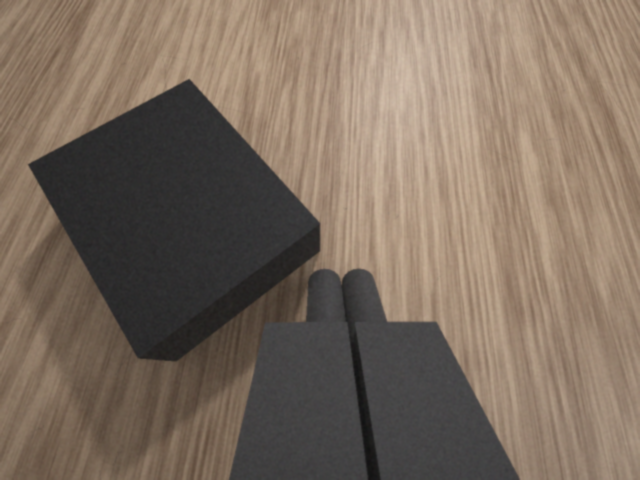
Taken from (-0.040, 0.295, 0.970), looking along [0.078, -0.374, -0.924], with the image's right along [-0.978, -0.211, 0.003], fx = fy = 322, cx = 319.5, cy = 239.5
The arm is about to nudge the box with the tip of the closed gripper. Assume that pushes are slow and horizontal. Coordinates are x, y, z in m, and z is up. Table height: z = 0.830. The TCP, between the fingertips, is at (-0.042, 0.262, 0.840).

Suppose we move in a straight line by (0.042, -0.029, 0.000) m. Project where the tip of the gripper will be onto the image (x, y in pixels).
(261, 208)

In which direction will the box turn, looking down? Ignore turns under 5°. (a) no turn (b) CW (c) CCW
c
